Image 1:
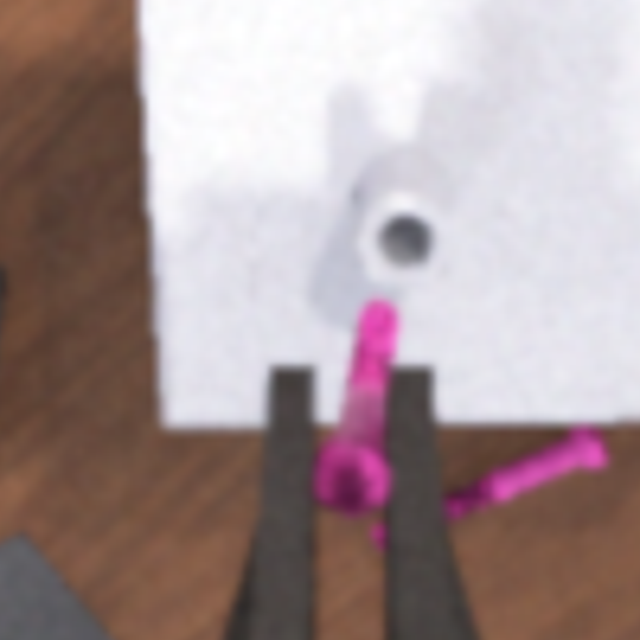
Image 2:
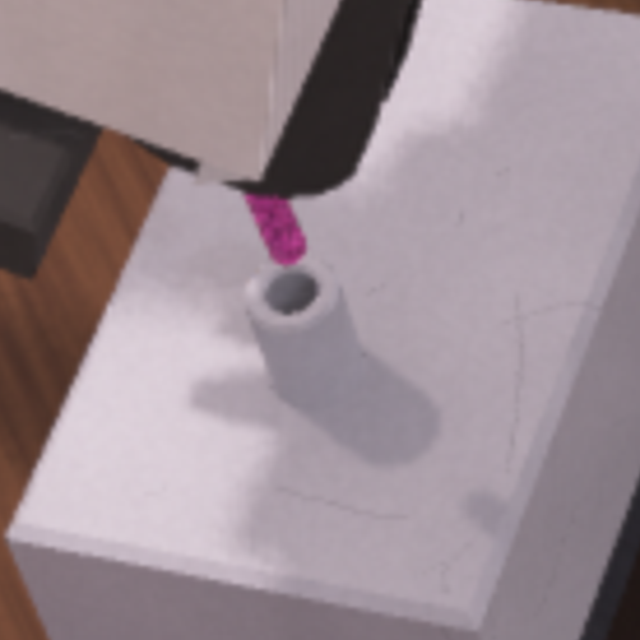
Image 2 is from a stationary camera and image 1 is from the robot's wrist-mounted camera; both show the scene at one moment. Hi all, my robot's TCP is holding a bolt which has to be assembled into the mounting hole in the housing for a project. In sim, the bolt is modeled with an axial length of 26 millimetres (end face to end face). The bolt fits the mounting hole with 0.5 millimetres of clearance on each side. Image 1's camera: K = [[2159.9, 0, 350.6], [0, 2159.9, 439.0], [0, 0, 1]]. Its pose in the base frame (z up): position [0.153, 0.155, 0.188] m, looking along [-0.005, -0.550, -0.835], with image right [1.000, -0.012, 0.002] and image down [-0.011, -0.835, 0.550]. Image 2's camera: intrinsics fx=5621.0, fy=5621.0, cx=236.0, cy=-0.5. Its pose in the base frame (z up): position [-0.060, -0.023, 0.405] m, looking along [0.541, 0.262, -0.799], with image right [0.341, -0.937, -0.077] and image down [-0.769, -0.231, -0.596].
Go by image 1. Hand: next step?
Swing the bolt's back end 5 degrees right, pivoting on its leading end. Move the bolt 2.1 mm right and 2.4 mm towards the camera. Then slide it straight in.
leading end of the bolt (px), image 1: (380, 318)
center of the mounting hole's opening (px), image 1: (405, 242)
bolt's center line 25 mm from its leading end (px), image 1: (351, 475)
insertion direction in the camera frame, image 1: [0.00, -0.42, 0.91]
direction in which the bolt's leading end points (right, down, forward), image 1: [0.08, -0.42, 0.90]
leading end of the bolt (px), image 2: (288, 250)
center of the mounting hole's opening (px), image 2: (290, 289)
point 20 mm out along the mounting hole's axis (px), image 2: (235, 130)
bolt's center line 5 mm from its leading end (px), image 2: (273, 214)
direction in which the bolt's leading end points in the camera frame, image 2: [0.24, 0.56, 0.79]
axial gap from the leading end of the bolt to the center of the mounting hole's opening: 8.4 mm
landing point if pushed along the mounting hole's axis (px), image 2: (311, 315)
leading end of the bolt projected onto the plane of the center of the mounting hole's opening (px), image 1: (378, 274)
